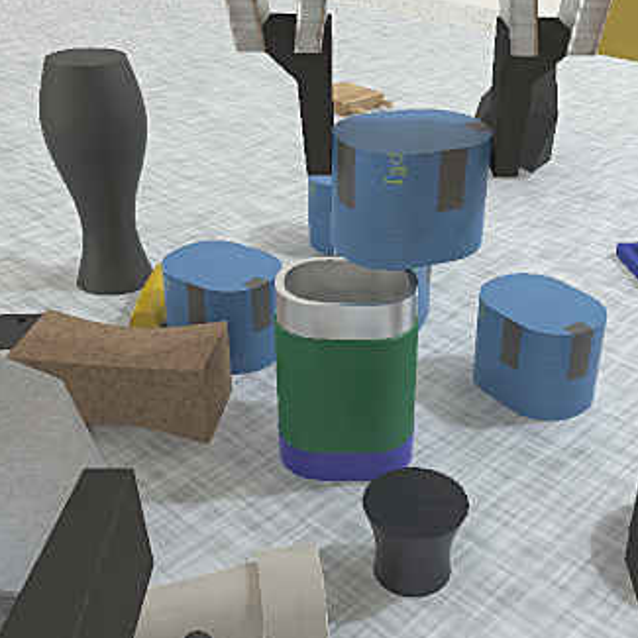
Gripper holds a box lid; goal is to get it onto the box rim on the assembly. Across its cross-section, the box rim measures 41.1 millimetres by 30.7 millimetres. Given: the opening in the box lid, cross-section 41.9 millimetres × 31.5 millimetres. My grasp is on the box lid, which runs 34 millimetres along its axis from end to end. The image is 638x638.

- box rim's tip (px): [346, 280]
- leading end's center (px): [406, 240]
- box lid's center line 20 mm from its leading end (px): [410, 177]
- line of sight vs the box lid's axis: 64°
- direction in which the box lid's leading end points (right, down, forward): [-0.04, 0.86, 0.51]
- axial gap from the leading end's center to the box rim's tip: 6.3 mm
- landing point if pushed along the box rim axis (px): [405, 259]
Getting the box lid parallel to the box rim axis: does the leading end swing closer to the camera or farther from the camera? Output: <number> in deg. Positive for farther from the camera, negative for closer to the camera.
-1
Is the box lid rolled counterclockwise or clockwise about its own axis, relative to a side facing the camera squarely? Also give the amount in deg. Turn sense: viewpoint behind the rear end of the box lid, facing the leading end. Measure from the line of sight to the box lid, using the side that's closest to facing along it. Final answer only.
28° counterclockwise
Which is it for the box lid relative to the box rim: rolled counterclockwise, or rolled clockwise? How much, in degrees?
25° counterclockwise
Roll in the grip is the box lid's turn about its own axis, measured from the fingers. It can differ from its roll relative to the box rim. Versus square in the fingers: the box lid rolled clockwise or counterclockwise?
counterclockwise
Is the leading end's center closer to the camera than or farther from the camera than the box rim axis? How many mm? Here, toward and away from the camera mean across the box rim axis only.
14.5 mm farther
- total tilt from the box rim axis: 1°
